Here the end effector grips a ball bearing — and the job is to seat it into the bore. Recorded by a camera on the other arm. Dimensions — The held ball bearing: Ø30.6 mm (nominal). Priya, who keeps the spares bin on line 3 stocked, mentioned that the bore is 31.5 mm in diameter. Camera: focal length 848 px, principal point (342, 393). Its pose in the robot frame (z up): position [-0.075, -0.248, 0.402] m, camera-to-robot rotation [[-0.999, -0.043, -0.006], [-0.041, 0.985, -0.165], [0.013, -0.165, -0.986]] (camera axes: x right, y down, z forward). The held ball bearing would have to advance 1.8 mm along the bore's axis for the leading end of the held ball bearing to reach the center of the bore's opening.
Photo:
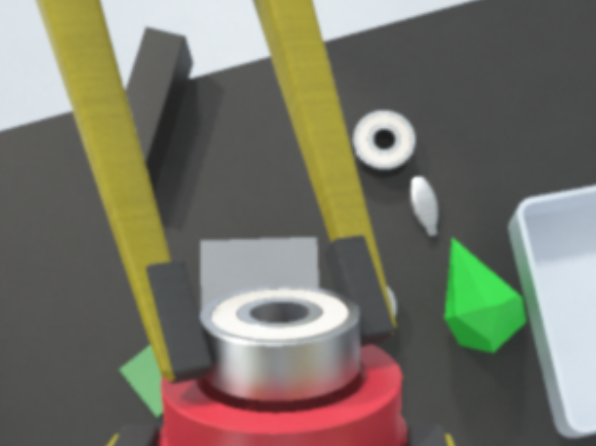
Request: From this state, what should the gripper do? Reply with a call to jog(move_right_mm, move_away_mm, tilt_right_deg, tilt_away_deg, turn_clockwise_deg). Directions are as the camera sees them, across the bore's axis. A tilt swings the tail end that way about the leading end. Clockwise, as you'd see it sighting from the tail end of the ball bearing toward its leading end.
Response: jog(0.0, 0.0, 0, 0, 0)

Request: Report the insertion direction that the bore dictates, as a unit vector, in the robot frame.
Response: [-0.04, 0.81, -0.59]

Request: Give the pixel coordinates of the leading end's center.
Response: (281, 365)

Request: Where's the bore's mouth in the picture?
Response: (282, 373)

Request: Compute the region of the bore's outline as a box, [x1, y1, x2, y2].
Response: [201, 342, 361, 410]

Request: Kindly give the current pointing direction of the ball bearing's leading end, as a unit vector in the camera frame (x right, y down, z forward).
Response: [0.00, 0.89, 0.45]

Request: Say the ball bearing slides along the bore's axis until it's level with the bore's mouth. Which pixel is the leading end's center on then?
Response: (282, 373)
